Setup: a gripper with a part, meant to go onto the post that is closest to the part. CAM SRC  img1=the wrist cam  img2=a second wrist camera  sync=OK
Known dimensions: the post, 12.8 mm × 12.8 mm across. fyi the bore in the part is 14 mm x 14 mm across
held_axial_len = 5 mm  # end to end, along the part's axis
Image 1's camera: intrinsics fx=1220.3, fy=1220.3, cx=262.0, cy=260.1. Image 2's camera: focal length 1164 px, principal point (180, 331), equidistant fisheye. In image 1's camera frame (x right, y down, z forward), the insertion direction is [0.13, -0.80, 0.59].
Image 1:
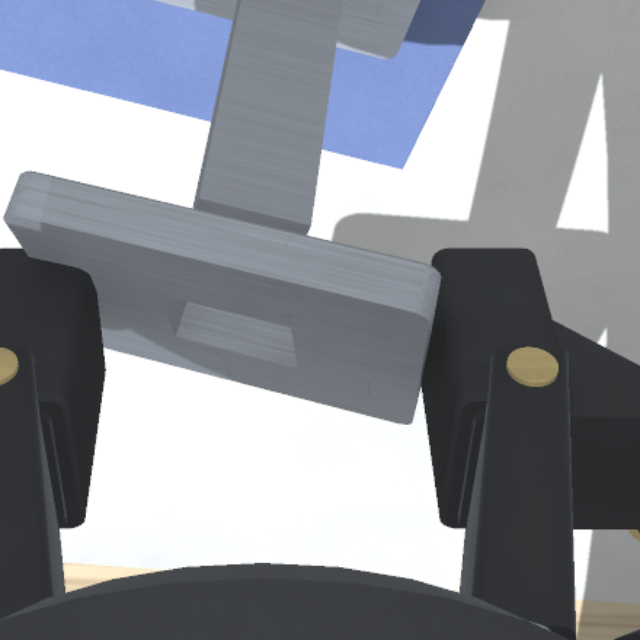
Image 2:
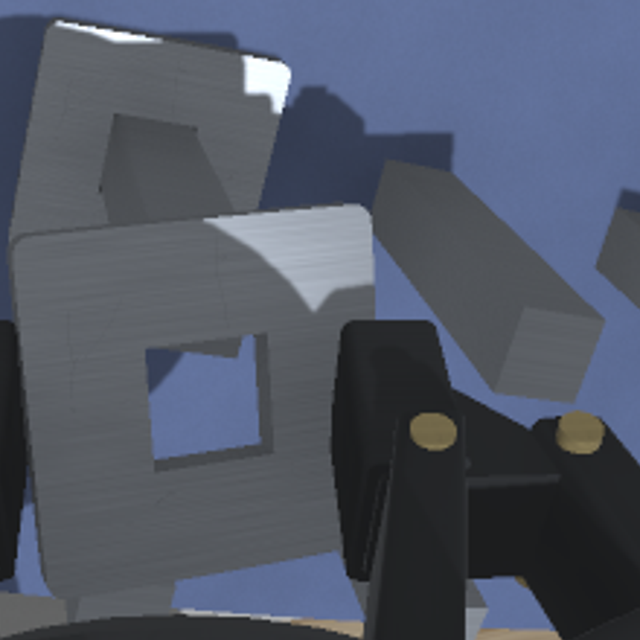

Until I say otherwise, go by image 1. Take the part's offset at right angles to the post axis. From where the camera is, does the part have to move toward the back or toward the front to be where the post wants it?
back
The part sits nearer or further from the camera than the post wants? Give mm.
Nearer, 6.3 mm.
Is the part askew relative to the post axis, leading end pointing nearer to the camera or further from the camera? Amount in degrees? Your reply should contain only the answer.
Nearer, 17 degrees
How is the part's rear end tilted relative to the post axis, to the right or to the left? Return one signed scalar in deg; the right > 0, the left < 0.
-7
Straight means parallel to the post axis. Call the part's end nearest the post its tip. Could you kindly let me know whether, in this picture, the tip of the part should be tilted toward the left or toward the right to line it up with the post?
The tip should be tilted toward the left.
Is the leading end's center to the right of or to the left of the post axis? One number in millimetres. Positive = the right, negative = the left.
0.8
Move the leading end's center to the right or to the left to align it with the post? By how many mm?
Left, 0.8 mm
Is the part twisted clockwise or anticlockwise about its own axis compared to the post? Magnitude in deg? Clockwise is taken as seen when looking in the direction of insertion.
Anticlockwise, 13 degrees
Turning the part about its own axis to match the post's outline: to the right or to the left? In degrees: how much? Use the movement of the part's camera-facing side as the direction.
Right, 13 degrees
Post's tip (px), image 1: (243, 244)
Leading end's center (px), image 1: (242, 290)
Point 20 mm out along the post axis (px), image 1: (217, 394)
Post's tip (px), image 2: (198, 304)
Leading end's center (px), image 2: (198, 393)
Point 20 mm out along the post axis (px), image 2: (226, 384)
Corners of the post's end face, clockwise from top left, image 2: (157, 247), (262, 264), (237, 359), (135, 345)
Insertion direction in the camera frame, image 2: [-0.13, -0.44, 0.89]
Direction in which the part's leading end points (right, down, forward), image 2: [-0.27, -0.16, 0.95]
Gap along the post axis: 10.7 mm
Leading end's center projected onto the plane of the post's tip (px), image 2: (186, 351)
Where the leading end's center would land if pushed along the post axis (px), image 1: (256, 212)
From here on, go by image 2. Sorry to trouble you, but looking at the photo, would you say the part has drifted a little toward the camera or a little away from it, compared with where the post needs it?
away
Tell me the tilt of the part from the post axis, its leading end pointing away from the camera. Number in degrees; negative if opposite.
13
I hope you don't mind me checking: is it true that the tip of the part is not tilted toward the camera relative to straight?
Yes
